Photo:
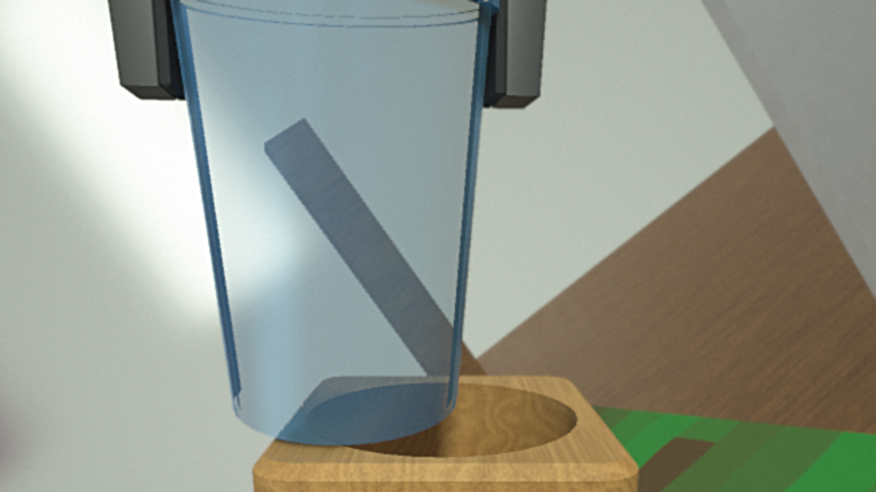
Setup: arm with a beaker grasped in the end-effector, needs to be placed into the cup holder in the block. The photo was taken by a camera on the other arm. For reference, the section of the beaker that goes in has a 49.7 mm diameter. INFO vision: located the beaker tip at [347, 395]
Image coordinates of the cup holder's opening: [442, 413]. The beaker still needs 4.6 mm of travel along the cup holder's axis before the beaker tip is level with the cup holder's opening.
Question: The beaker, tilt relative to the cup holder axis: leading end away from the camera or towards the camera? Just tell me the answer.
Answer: Away

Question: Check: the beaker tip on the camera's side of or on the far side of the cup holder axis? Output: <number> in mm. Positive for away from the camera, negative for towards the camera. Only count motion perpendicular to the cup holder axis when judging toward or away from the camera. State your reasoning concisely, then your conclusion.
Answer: Leading end at [347, 395], cup holder at [442, 413]
Gap along the axis ≈ 4.6 mm
Pushed straight in, it lands at [348, 415]
Its miss has a component of 0.4 px towards the camera
Scale that way ≈ 1.19 px/mm
Offset = 0.4 / 1.19 = 0.3 mm
=> -0.3

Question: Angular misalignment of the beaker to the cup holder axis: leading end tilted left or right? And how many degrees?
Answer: Left, 1°
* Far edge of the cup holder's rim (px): [434, 382]
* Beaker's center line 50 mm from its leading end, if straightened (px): [340, 165]
